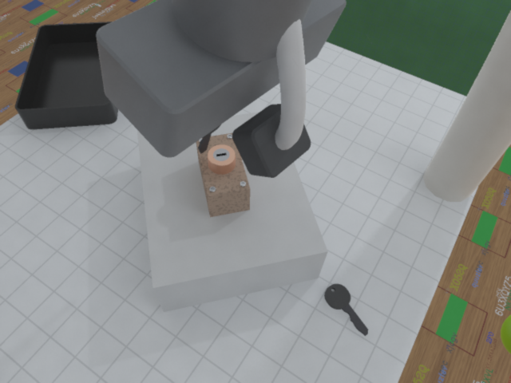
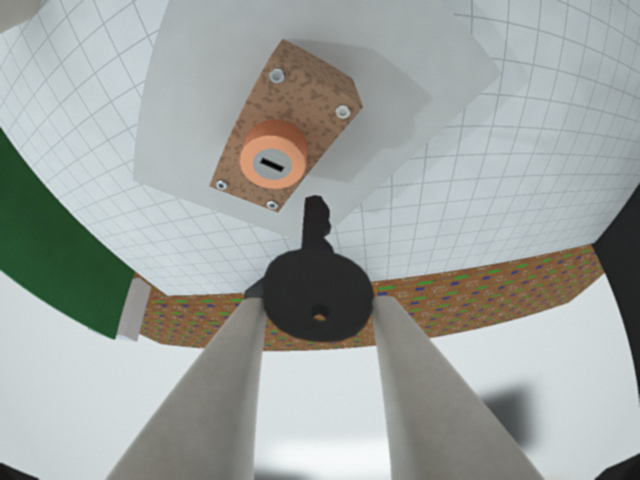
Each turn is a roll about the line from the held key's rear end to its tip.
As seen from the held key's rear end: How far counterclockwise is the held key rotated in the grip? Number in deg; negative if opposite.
-10
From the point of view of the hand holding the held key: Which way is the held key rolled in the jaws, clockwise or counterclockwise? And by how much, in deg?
clockwise, 10 deg
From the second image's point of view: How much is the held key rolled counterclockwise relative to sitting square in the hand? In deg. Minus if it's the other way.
-10
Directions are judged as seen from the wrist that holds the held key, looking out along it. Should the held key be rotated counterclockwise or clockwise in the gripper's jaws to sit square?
counterclockwise
